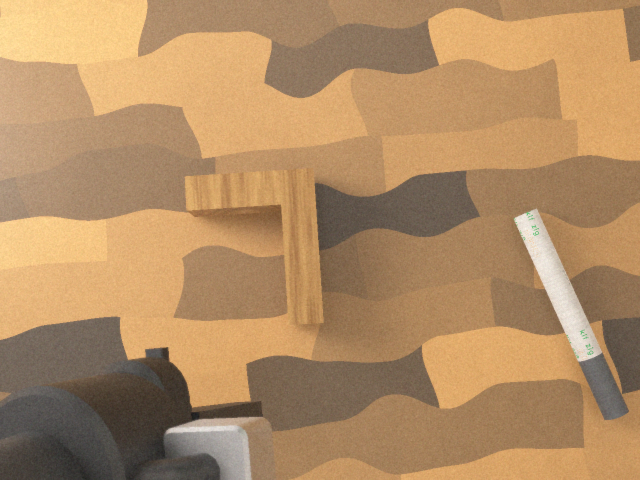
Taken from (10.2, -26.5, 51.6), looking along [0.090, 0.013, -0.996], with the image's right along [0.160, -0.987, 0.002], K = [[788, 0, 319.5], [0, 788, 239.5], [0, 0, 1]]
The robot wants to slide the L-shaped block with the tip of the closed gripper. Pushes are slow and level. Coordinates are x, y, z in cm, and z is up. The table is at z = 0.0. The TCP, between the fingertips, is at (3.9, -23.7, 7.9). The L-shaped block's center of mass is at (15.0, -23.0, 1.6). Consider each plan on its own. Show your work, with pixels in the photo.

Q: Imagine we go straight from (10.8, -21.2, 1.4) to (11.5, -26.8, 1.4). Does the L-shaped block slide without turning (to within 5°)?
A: Center of mass: (276, 227)
Path: (239, 289) to (327, 292)
Looking along the push, its line passes 4.0 cm right of the center of mass.
Pushing on the right turns it counterclockwise.
Answer: No

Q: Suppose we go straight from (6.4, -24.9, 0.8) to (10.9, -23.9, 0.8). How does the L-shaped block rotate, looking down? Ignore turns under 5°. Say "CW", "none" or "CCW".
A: Center of mass: (276, 227)
Path: (285, 365) to (280, 293)
The line of the push goes through the center of mass.
That leaves almost no lever to turn it.
Answer: none

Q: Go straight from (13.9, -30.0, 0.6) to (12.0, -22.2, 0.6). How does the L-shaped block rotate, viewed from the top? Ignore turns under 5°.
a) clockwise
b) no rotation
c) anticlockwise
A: Center of mass: (276, 227)
Path: (381, 264) to (258, 272)
Looking along the push, its line passes 2.8 cm left of the center of mass.
Pushing on the left turns it clockwise.
Answer: a

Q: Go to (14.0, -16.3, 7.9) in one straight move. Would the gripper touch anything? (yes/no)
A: Path of the gripper's tip: (250, 417) to (149, 215)
Height above the table: 7.9 cm to 7.9 cm
Nothing is in the way.
Answer: no

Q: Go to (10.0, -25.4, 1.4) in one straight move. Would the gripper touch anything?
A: Path of the gripper's tip: (250, 417) to (302, 311)
Height above the table: 7.9 cm to 1.4 cm
After 6.7 cm, a finger hits the L-shaped block at (288, 324).
Answer: Yes.
